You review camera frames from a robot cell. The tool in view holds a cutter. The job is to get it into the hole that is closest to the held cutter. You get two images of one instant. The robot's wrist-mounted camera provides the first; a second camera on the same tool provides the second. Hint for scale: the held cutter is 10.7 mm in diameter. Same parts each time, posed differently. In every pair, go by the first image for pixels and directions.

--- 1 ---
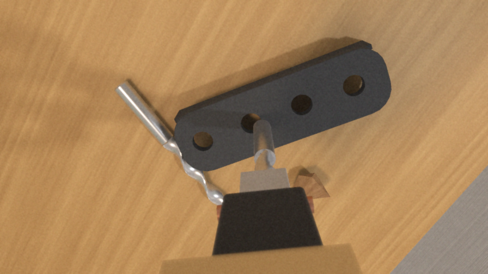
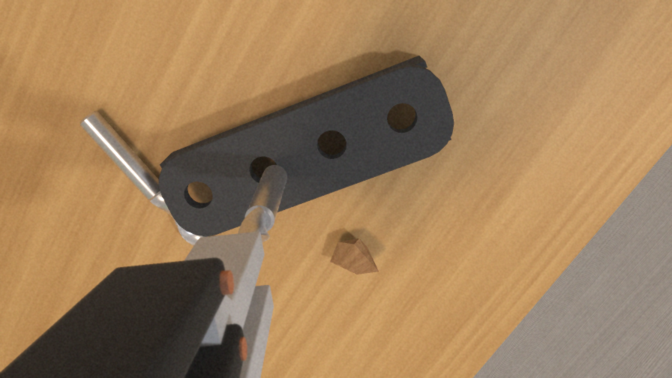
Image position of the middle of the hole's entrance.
(251, 123)
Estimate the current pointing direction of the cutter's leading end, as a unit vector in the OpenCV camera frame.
[0.01, -0.34, 0.94]

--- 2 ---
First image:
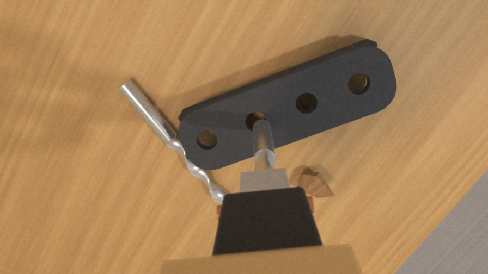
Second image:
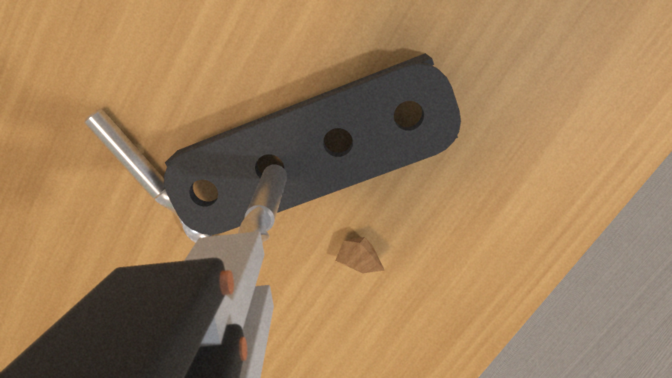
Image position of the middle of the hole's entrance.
(255, 122)
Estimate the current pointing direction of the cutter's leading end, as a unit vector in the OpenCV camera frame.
[0.01, -0.34, 0.94]

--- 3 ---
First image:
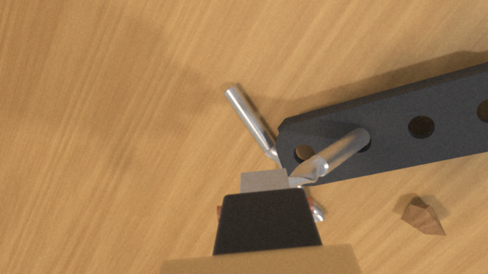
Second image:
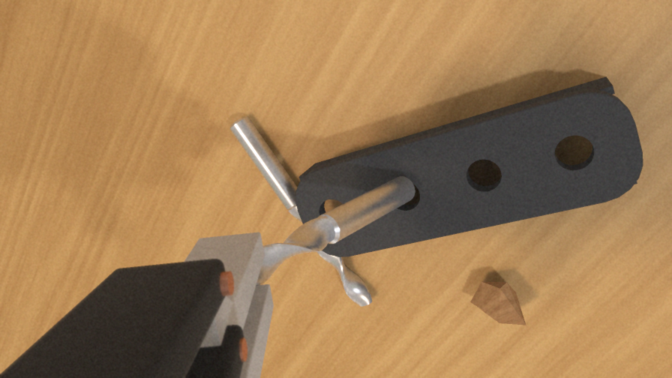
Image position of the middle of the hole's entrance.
(359, 141)
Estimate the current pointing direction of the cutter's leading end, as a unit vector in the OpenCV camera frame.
[0.63, -0.29, 0.72]

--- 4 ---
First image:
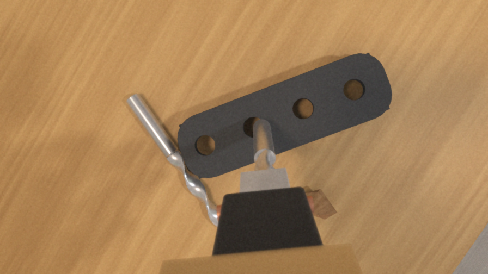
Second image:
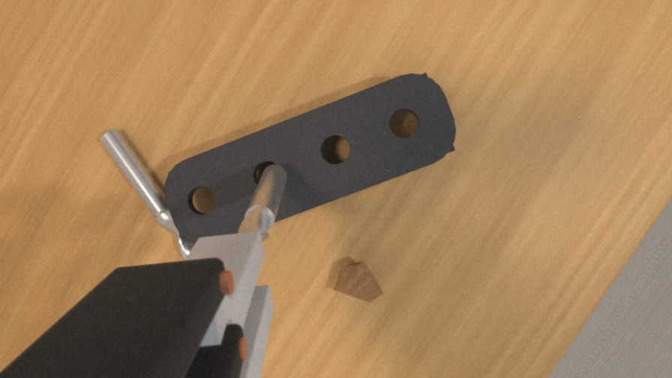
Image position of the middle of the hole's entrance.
(253, 127)
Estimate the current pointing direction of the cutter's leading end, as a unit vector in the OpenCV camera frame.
[0.01, -0.34, 0.94]
